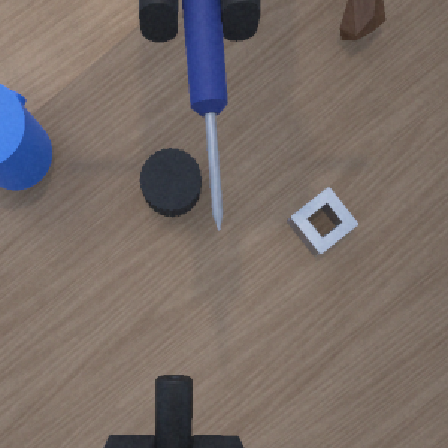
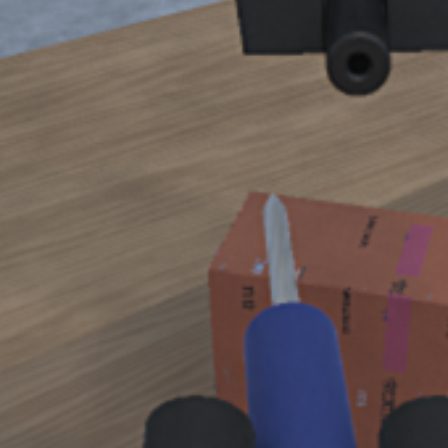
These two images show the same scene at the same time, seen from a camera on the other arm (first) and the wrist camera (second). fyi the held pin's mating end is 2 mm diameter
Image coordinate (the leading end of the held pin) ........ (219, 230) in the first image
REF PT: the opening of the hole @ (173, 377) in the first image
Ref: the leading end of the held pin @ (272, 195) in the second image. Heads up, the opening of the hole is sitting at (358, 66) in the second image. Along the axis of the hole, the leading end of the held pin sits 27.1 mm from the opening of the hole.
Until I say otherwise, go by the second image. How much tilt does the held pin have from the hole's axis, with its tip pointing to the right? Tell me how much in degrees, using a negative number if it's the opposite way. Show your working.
Tip at (272, 195)
30 mm back along its center line: (298, 404)
If it were straight, that would be at (260, 406)
The difference has a component of 37.7 px to the right
At about 14.83 px/mm, that's 37.7 / 14.83 = 2.5 mm
Its tail end leans asin(2.5 / 30) = 5° that way, so its tip points to the left
=> -5

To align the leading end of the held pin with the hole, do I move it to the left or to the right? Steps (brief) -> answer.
Tip at (272, 195), hole at (358, 66)
Gap along the axis ≈ 27.1 mm
Pushed straight in, it lands at (279, 71)
Its miss has a component of 79.2 px to the left
Scale that way ≈ 9.66 px/mm
Offset = 79.2 / 9.66 = 8.2 mm
=> Right
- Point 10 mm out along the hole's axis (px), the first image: (174, 323)
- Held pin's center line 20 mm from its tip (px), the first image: (210, 119)
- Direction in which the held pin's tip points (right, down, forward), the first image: [0.08, 0.99, 0.06]
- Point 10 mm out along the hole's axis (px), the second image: (361, 106)
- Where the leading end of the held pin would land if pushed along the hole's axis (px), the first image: (218, 377)

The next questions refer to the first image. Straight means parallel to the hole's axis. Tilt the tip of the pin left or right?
Left

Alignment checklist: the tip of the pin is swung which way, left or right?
right

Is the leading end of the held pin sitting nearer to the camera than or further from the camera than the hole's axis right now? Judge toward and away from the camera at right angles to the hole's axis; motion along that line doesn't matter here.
Further
